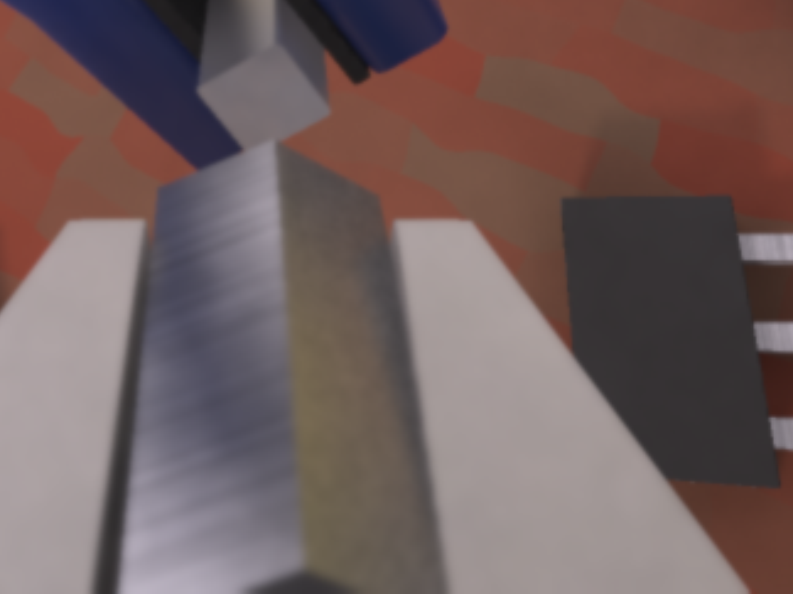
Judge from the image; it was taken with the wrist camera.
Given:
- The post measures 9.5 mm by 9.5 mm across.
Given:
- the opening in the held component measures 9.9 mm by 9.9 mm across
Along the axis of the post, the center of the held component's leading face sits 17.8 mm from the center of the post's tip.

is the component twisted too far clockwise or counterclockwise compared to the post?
clockwise
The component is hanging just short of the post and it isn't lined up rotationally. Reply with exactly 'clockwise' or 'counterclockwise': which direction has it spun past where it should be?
clockwise
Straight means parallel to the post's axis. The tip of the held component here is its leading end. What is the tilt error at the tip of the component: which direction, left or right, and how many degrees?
Left, 2.3°
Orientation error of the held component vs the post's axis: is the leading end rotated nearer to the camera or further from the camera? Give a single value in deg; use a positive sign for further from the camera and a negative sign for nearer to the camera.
-0.5
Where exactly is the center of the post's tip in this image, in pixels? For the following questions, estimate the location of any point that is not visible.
[264, 101]
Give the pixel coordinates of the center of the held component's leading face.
[264, 238]
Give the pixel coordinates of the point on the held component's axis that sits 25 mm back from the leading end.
[280, 578]
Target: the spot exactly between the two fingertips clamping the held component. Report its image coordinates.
[270, 251]
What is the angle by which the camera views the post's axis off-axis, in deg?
35.8 deg
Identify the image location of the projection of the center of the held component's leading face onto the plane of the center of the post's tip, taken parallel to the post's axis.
[265, 101]
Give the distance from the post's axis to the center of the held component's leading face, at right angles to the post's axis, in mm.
0.1 mm
